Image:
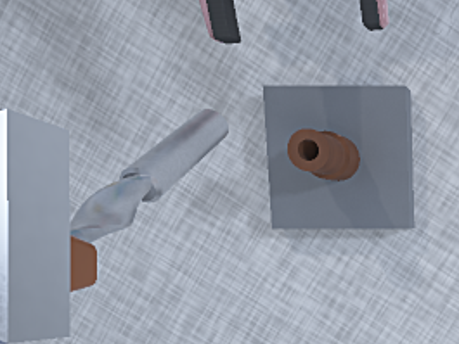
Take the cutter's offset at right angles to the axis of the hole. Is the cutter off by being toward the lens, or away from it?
Toward the lens, 4.2 mm.
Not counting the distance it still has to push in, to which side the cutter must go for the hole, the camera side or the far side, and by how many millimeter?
To the far side, 4.2 mm.
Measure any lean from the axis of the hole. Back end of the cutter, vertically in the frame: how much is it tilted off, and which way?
28.6°, down
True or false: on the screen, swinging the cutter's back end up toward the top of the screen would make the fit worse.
False
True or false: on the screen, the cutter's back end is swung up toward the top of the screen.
False
